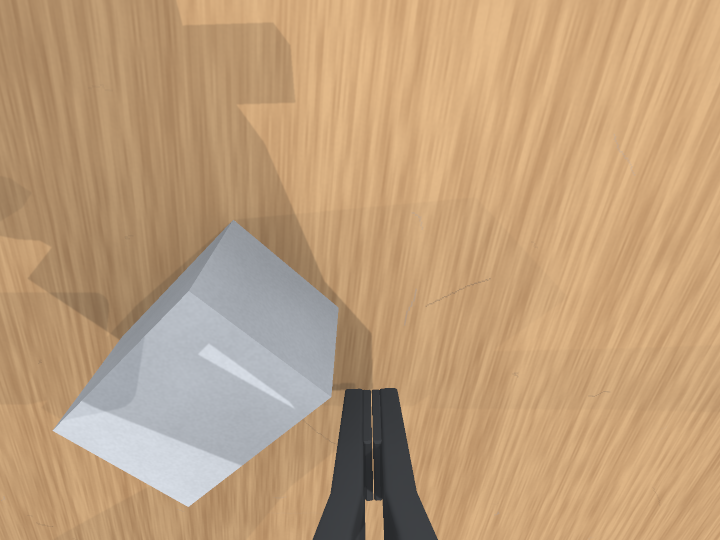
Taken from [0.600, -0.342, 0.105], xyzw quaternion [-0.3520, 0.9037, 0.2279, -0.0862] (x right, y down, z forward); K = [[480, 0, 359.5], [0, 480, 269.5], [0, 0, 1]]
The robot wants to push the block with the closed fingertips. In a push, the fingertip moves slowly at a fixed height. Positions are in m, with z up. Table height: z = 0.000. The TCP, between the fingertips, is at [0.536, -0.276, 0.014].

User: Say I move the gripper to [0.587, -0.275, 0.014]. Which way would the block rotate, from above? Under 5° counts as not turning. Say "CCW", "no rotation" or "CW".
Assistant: CCW

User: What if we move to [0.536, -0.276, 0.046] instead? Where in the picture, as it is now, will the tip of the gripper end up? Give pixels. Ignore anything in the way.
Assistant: [374, 537]

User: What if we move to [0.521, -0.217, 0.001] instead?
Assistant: [282, 506]
